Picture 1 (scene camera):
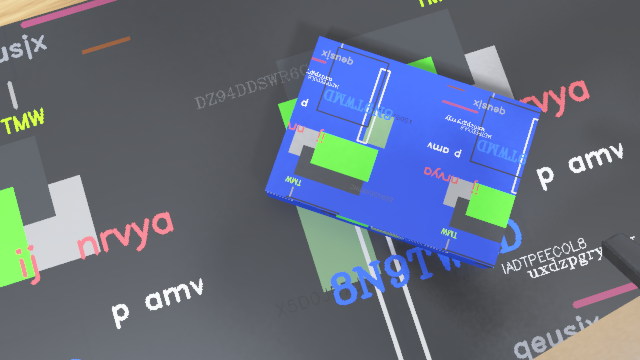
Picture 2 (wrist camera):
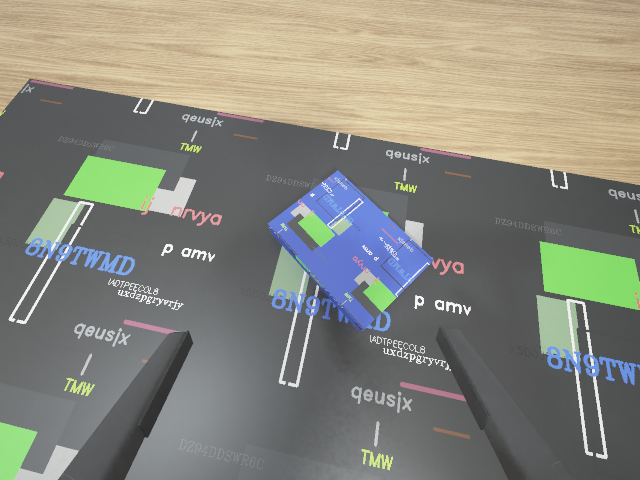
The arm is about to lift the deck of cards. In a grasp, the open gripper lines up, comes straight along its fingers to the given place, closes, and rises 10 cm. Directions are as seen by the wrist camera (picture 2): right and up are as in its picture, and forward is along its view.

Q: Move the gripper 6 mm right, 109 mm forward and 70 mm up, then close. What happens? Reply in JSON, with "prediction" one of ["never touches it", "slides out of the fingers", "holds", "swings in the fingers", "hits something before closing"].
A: {"prediction": "slides out of the fingers"}

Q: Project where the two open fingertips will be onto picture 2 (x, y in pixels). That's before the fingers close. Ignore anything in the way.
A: (269, 191) and (381, 190)

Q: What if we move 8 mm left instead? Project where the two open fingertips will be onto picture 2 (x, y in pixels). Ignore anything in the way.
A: (169, 336) and (415, 332)

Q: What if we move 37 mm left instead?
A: (83, 336) and (331, 332)
